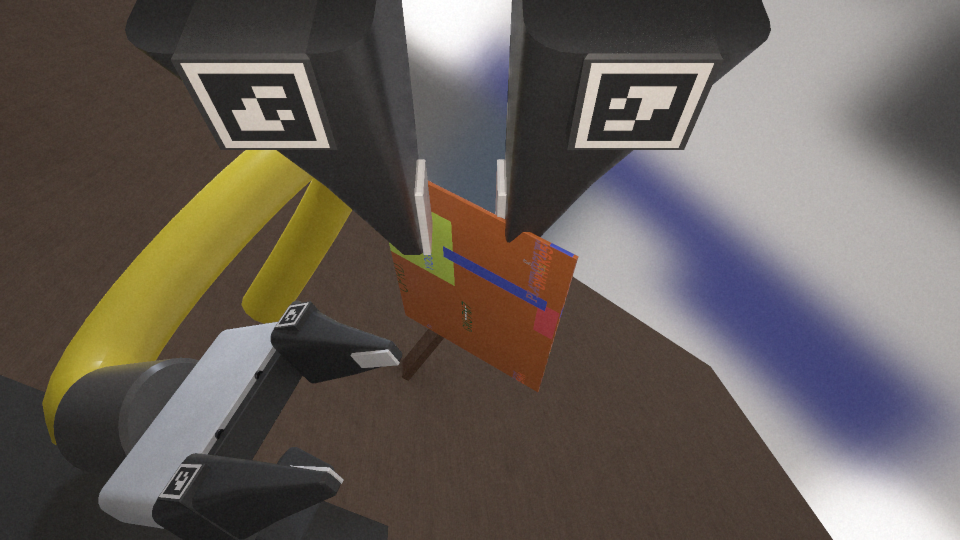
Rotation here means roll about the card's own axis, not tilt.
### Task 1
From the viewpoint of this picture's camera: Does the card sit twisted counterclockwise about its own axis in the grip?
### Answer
no
